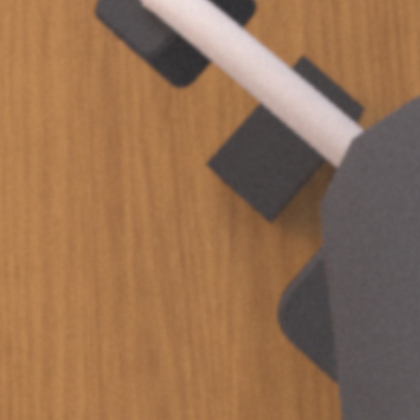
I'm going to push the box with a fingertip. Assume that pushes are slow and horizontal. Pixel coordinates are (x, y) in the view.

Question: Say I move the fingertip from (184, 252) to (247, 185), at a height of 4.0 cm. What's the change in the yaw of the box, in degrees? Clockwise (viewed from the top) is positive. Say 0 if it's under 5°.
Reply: 0
